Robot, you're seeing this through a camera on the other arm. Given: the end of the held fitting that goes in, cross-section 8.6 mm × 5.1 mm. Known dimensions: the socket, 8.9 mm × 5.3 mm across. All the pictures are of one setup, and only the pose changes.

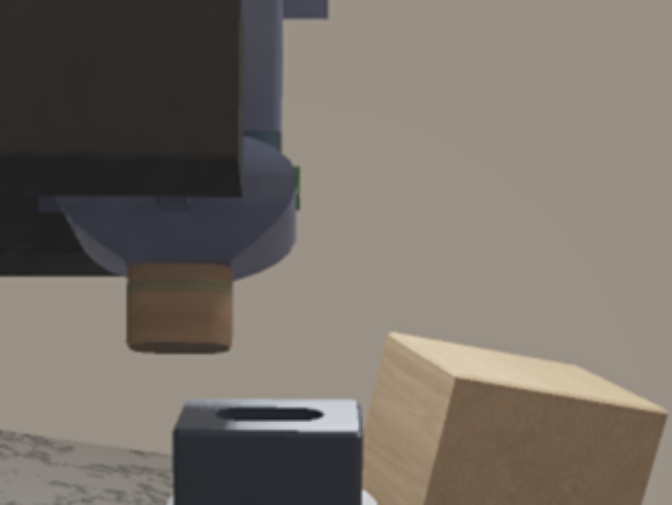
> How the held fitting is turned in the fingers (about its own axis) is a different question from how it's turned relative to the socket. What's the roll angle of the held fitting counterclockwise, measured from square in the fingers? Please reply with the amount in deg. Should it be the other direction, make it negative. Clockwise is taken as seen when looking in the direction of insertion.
0

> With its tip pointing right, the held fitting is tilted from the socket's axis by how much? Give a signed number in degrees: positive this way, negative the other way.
-1

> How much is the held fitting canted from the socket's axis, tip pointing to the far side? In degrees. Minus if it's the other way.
-22

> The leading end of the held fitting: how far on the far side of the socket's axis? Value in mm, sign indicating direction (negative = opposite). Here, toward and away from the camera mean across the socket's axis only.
1
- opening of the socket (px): [270, 414]
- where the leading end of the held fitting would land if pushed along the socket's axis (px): [180, 411]

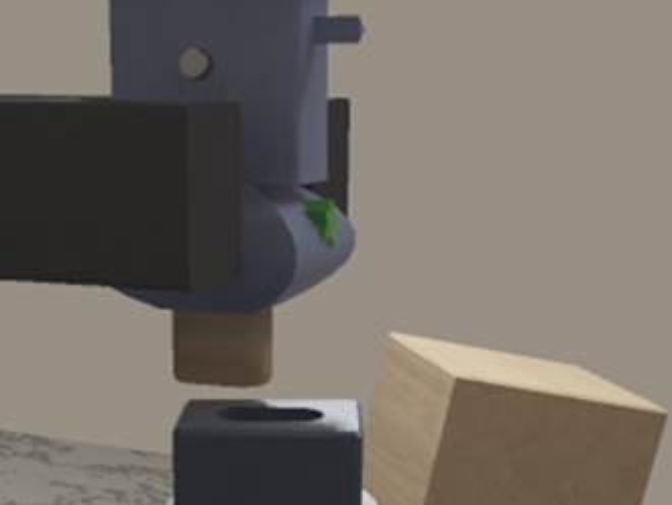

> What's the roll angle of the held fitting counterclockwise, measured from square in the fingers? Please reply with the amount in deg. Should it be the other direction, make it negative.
2

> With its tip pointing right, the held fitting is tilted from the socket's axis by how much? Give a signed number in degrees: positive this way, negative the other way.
0

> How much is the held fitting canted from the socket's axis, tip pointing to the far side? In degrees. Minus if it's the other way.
0

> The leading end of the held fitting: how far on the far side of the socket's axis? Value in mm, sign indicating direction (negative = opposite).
7
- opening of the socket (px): [270, 414]
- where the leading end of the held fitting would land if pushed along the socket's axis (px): [222, 396]

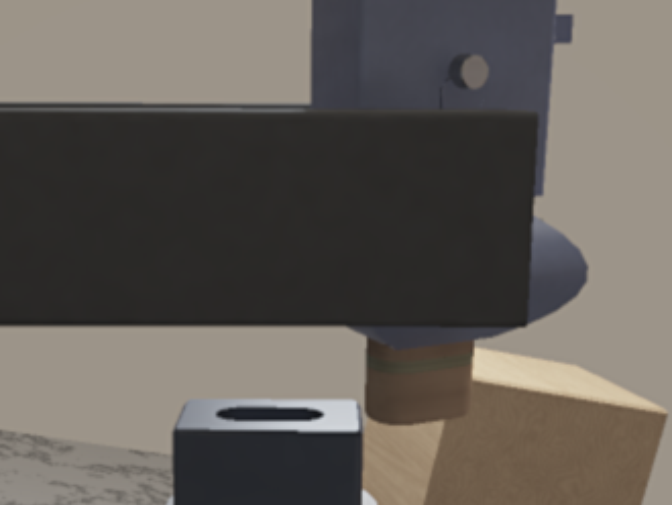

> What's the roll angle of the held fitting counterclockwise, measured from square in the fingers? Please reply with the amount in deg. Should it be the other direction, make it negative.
29

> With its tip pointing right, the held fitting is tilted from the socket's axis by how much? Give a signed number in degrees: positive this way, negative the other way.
0

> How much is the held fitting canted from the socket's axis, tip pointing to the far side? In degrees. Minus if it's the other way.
4

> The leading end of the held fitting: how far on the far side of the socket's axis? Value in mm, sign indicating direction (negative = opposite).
-4
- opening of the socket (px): [270, 414]
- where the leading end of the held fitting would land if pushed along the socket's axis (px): [417, 427]

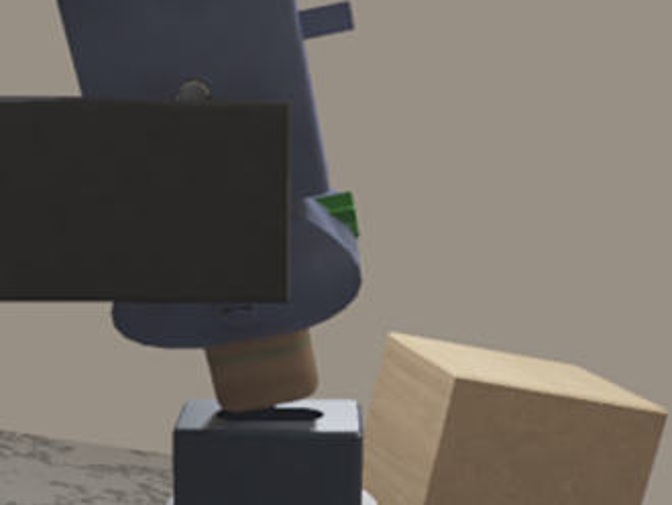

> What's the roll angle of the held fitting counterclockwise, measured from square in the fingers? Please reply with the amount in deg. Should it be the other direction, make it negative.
-1

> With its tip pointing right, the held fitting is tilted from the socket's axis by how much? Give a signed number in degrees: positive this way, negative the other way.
12

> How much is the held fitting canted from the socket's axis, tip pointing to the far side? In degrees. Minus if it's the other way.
12

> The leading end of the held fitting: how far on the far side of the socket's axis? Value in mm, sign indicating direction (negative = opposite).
2
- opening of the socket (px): [270, 414]
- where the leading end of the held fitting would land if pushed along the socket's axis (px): [268, 408]

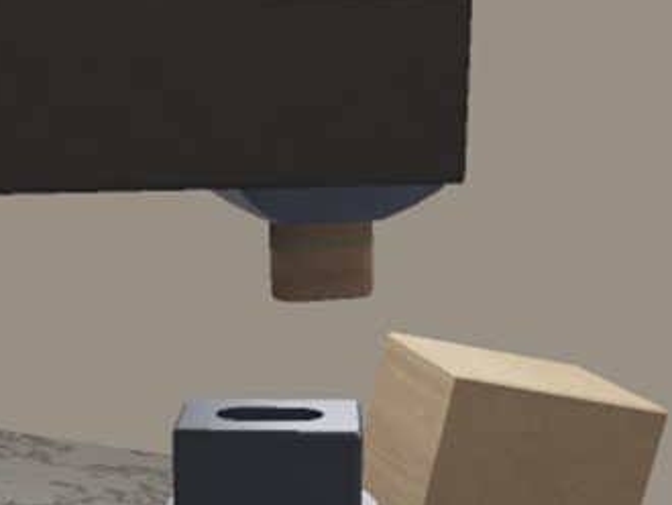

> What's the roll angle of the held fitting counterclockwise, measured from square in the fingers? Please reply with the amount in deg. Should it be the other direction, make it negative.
-2

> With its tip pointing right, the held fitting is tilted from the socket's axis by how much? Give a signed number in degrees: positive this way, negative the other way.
2

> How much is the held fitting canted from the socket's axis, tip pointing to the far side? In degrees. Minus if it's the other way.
0

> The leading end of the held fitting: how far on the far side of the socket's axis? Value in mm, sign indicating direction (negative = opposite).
6
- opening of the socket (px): [270, 414]
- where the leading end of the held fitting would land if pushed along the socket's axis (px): [321, 398]

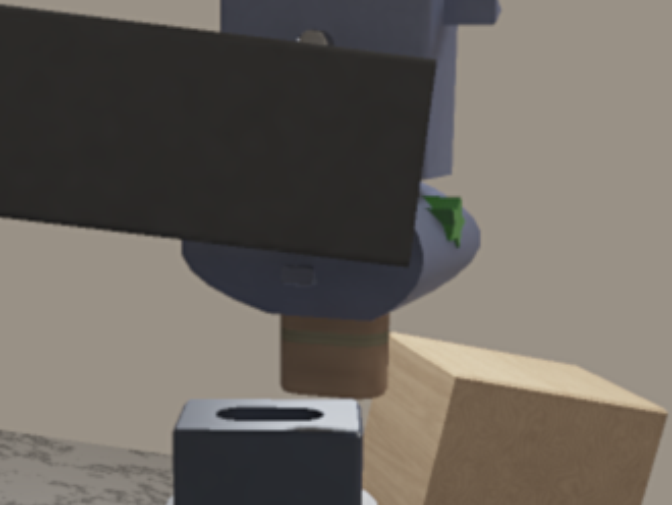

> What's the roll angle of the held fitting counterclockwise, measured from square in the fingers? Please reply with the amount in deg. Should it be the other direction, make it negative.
-22

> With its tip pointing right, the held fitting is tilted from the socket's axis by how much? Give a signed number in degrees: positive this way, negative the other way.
0

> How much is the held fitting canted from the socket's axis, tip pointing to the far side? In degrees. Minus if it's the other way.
0

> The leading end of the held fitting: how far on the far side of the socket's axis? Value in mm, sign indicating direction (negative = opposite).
-2
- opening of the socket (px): [270, 414]
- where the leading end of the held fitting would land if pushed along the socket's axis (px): [332, 421]

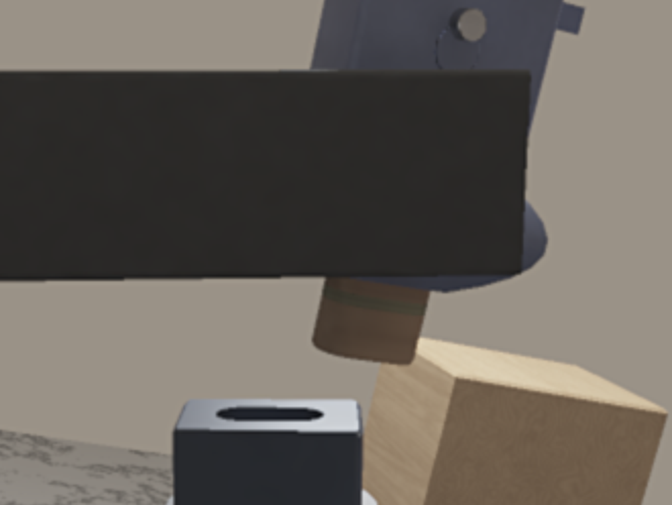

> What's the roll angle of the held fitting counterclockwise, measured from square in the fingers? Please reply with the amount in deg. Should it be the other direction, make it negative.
19

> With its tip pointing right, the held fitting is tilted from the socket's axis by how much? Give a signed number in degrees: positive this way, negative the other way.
-12

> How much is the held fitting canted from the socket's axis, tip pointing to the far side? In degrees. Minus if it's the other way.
0
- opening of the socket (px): [270, 414]
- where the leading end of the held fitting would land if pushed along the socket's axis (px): [360, 414]

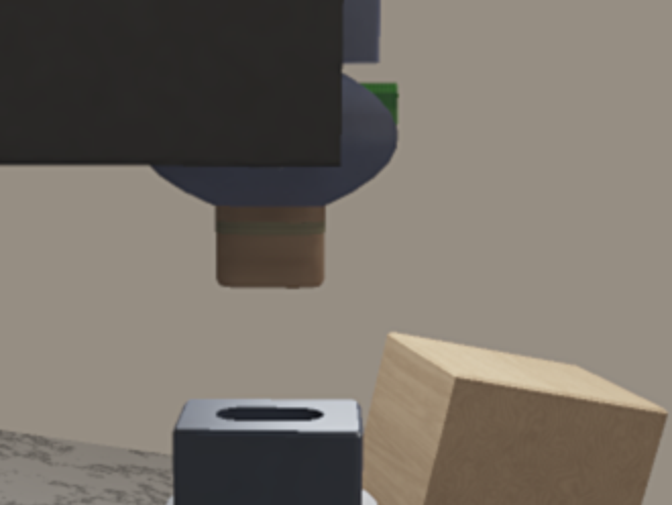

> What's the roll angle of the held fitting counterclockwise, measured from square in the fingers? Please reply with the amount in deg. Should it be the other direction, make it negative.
0

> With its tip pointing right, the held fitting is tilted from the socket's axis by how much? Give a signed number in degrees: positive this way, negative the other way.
0

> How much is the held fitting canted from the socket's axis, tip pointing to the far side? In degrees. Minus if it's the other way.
0

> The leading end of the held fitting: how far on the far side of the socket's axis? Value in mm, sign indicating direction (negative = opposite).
0
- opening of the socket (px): [270, 414]
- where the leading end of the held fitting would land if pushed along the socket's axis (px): [270, 414]
